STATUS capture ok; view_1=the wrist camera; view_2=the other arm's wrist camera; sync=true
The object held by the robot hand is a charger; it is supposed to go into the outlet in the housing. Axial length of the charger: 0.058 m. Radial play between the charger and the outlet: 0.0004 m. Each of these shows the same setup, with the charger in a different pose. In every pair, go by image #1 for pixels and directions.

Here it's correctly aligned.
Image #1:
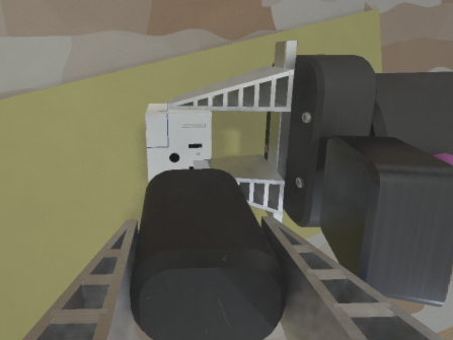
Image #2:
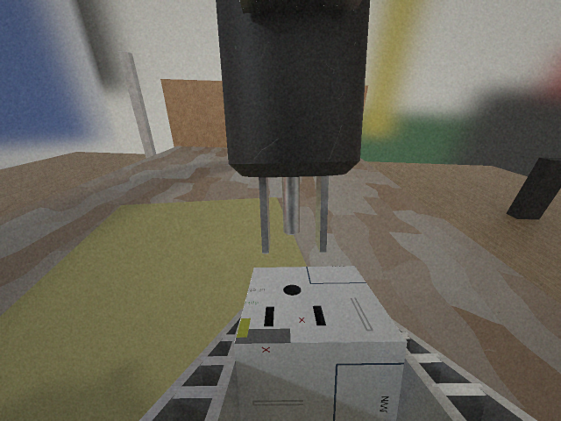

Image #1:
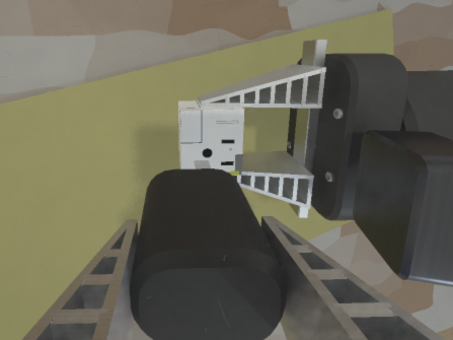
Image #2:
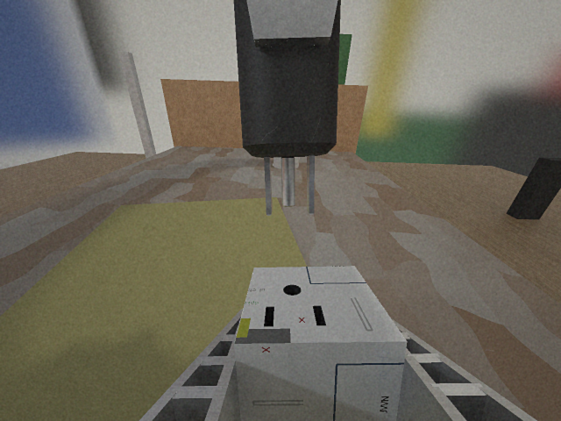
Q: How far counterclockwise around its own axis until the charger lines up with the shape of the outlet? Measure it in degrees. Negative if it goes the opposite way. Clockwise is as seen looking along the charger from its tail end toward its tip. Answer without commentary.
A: 0
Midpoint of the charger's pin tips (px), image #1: (189, 174)

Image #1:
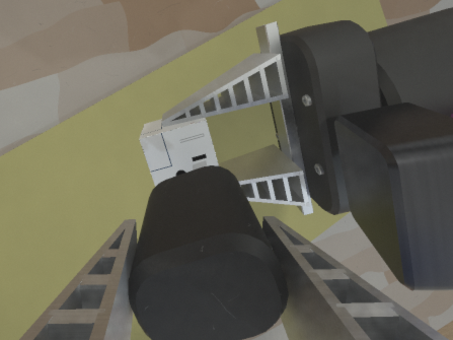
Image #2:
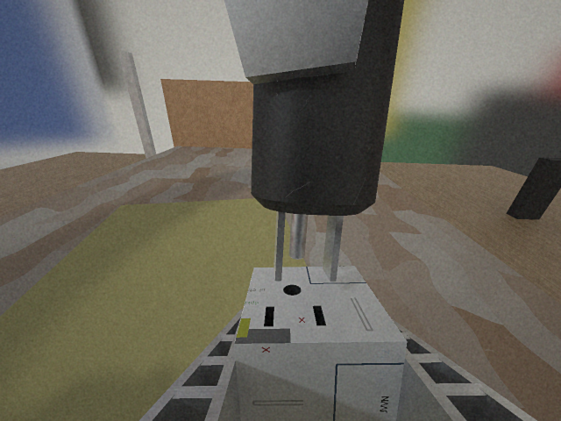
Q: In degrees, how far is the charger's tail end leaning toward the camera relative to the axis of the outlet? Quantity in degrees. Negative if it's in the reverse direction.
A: 4
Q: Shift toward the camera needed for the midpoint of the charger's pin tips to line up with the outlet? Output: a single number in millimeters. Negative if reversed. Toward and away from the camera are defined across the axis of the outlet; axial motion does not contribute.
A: -1.9
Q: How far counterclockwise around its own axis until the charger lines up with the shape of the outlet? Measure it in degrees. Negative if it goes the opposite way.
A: -5
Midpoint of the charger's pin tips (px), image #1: (193, 180)

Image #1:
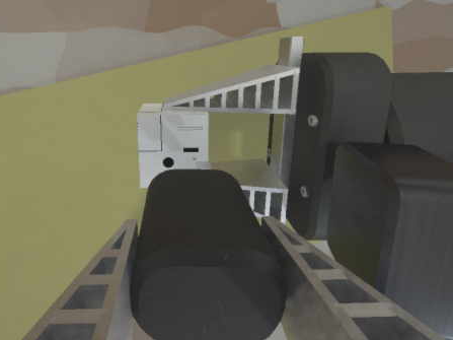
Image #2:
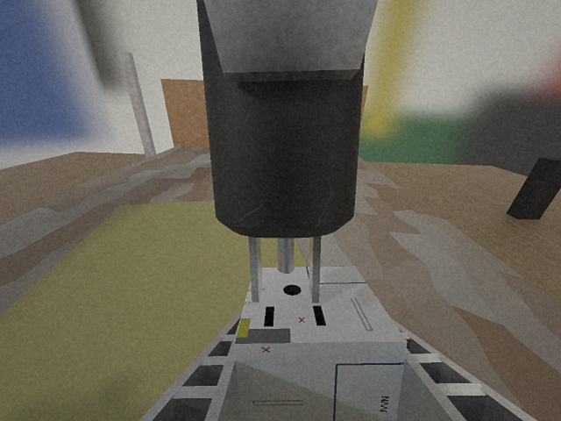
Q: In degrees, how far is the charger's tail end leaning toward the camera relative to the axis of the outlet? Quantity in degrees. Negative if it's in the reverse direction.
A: 0
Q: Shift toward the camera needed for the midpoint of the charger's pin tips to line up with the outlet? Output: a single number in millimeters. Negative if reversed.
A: 2.4
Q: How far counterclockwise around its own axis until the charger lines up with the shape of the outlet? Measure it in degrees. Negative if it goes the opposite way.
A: 1
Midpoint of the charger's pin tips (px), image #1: (190, 175)

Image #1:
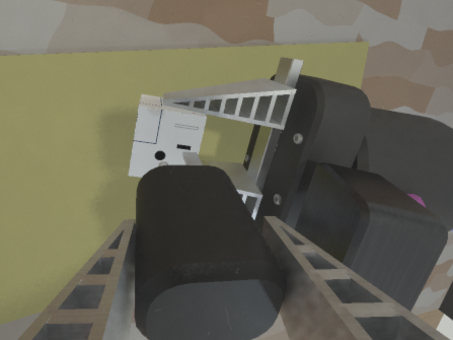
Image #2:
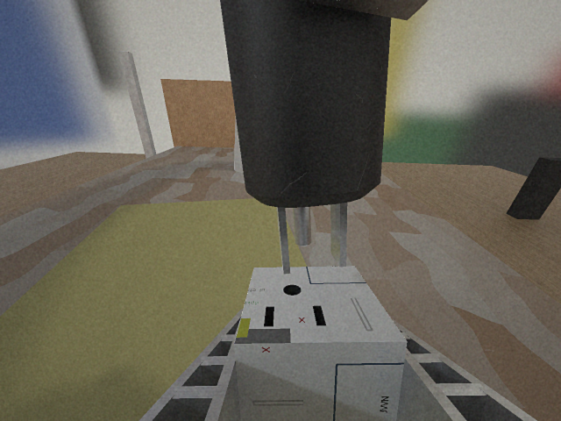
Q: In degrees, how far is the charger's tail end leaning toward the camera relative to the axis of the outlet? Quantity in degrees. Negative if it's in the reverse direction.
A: -5
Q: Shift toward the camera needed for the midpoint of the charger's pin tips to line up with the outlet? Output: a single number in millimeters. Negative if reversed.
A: -3.5
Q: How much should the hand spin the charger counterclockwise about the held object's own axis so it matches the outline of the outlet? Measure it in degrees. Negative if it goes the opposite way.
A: -5
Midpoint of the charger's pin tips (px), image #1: (176, 165)
